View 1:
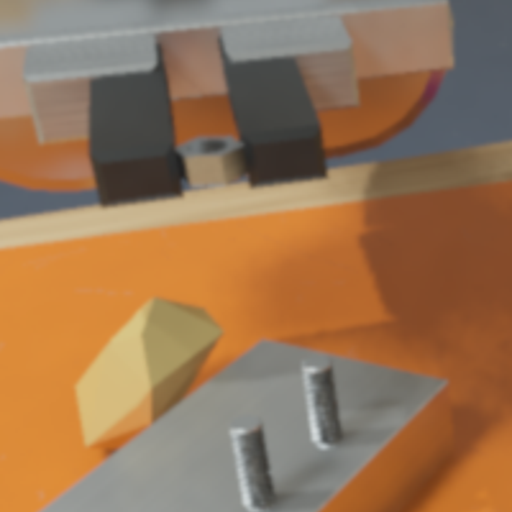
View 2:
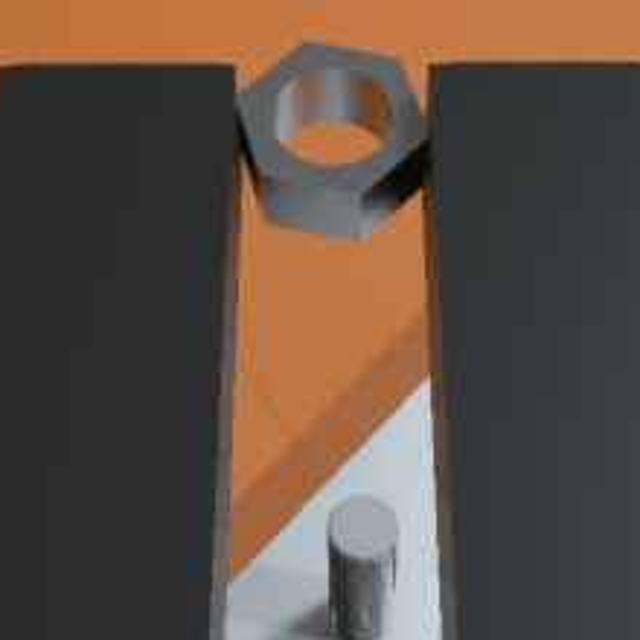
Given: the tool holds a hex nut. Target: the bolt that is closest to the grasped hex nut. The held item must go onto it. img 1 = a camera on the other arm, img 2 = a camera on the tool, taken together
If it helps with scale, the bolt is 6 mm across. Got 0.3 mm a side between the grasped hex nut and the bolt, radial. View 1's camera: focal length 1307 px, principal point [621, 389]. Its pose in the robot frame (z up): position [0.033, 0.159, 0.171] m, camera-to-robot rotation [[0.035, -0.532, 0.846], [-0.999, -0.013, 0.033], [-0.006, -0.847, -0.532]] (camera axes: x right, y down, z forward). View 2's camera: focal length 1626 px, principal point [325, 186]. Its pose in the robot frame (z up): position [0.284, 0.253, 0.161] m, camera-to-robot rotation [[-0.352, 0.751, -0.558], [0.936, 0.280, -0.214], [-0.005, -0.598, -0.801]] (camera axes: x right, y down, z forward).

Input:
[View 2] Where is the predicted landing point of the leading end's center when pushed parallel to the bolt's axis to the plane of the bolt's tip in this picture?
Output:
[333, 527]
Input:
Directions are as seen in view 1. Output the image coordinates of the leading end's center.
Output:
[213, 176]
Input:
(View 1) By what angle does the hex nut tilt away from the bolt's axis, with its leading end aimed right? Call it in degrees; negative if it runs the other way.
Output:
0
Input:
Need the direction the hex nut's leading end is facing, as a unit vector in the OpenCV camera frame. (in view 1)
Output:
[0.01, 0.87, 0.50]
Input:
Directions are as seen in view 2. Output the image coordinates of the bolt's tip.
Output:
[363, 526]
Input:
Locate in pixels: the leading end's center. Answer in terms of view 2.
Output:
[332, 168]
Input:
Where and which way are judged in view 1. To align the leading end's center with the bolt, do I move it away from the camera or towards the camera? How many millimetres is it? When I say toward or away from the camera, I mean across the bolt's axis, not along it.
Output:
0.1 mm towards
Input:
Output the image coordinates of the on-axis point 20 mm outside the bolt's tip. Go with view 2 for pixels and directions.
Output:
[367, 406]
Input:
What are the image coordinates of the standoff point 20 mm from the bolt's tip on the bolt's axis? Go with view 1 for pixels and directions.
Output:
[227, 328]
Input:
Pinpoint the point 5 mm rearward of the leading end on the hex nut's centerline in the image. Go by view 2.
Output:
[332, 116]
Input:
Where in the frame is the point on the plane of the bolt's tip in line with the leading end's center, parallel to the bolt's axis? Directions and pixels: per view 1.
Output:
[258, 420]
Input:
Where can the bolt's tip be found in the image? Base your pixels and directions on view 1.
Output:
[245, 422]
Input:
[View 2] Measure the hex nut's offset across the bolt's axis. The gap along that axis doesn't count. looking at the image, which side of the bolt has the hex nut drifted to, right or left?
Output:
left
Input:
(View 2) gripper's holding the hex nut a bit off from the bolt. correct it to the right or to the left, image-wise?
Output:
to the right
